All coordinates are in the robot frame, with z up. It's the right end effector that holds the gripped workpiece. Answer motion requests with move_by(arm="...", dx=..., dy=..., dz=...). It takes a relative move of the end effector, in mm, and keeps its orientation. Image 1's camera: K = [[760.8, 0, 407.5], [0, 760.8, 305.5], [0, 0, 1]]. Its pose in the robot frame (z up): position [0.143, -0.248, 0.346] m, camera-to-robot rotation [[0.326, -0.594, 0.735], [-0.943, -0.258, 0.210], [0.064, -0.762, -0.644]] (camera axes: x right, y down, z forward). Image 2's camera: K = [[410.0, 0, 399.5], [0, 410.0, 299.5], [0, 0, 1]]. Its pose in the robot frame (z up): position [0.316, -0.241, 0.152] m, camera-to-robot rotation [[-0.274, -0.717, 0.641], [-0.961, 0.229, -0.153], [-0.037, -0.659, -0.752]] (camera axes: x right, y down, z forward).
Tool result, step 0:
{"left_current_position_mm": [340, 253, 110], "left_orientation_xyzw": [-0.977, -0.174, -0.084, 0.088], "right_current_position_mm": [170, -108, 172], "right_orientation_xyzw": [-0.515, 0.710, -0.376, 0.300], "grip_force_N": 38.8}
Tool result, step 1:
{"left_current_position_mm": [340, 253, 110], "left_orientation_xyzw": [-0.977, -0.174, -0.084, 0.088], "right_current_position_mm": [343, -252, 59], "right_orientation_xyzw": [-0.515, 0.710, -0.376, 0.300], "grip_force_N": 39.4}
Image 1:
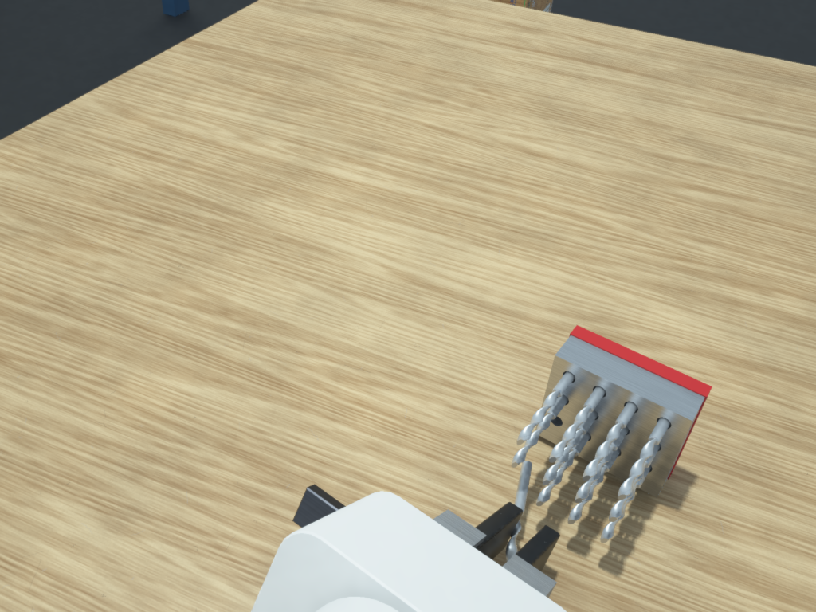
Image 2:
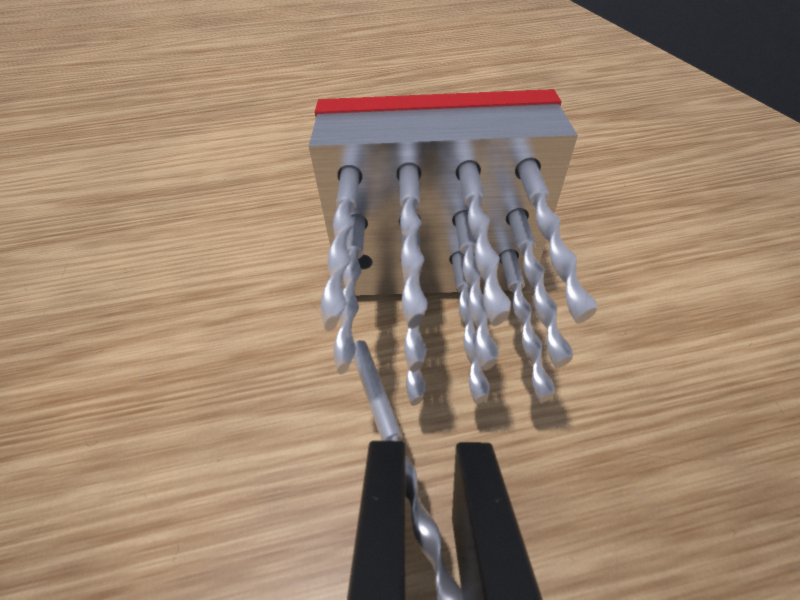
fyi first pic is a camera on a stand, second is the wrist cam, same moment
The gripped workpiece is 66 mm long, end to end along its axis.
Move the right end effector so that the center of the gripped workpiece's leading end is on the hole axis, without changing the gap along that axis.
move_by(arm="right", dx=0, dy=0, dz=3)
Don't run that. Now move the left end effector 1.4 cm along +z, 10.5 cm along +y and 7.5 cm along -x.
move_by(arm="left", dx=-75, dy=105, dz=14)
